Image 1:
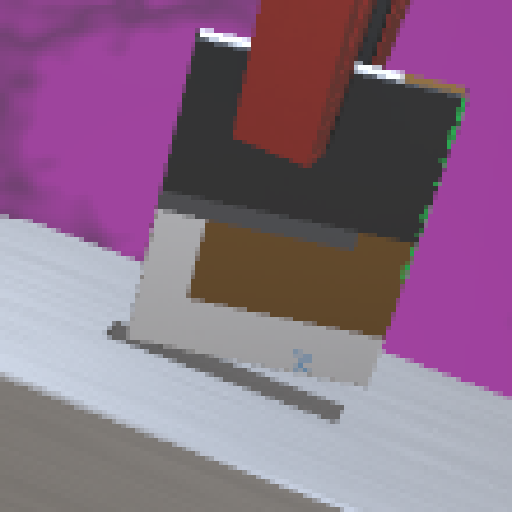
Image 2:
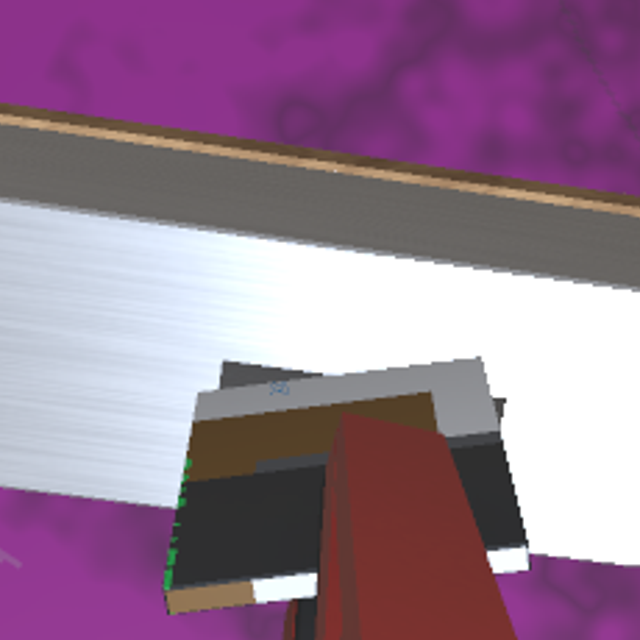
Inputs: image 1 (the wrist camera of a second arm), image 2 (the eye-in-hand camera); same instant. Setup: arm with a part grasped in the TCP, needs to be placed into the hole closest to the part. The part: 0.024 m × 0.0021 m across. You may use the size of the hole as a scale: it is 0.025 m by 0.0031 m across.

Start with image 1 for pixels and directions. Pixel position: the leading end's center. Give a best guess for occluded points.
(247,358)
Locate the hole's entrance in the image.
(223,370)
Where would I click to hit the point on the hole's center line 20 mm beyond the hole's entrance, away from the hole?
(268,204)
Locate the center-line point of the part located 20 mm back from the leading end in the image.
(299,182)
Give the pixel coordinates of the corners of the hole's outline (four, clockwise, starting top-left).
(115,319), (344,406), (336,423), (104,335)
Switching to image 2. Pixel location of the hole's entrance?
(362,395)
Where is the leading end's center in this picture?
(341,384)
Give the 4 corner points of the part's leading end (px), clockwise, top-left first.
(197,391), (481,354), (484,377), (202,413)
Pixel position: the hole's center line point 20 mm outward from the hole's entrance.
(371,494)
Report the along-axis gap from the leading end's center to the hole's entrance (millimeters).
4.2 mm
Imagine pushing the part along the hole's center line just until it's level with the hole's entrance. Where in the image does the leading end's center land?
(340,366)
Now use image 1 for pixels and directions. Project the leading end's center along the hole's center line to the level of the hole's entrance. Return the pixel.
(238,391)
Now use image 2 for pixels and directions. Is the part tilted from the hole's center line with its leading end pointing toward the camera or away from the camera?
toward
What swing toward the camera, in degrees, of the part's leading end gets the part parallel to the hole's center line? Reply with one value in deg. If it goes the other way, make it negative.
-2
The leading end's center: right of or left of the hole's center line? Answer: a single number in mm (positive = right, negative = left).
-1.8
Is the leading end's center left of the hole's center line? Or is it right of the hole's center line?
left
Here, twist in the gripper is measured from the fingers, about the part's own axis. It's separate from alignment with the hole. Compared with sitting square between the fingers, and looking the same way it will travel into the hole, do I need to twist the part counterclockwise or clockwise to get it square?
clockwise
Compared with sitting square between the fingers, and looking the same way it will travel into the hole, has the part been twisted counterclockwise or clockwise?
counterclockwise
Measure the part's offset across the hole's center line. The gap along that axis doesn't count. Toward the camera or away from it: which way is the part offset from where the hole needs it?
Toward
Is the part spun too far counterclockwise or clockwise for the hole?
Counterclockwise
